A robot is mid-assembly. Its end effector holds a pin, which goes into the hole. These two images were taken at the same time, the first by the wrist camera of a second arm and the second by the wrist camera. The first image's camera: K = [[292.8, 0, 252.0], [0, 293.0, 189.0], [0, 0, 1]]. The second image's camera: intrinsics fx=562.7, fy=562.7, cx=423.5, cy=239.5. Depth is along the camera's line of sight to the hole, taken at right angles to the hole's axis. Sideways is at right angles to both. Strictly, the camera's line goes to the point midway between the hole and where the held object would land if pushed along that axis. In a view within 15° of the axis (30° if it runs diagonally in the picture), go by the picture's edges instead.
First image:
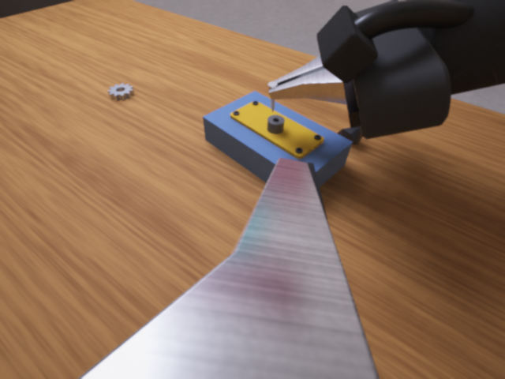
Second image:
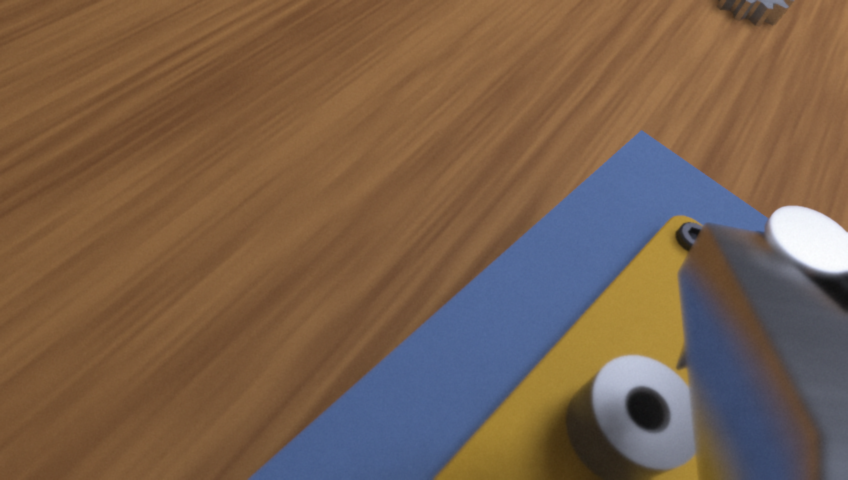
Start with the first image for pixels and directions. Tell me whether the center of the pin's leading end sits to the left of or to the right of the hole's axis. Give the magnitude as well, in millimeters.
3.6 mm left
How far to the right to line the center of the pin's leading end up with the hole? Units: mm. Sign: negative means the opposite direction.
3.6
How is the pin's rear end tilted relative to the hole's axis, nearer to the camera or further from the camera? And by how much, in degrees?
3 degrees nearer
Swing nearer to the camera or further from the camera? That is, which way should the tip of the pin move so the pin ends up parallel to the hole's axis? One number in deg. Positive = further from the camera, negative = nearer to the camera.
-3
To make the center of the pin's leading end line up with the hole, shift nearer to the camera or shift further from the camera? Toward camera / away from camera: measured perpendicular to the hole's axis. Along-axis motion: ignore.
nearer
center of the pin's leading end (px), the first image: x=272, y=112
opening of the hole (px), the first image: x=276, y=119
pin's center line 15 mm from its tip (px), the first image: x=272, y=97
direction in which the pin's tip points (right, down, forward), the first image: [0.06, 0.65, 0.76]
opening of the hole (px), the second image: x=647, y=409
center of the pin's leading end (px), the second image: x=678, y=367
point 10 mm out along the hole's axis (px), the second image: x=687, y=383
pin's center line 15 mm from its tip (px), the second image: x=742, y=305
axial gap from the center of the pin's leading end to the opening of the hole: 6.4 mm
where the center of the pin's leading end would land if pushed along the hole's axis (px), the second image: x=653, y=385
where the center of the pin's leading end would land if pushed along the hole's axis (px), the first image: x=272, y=118
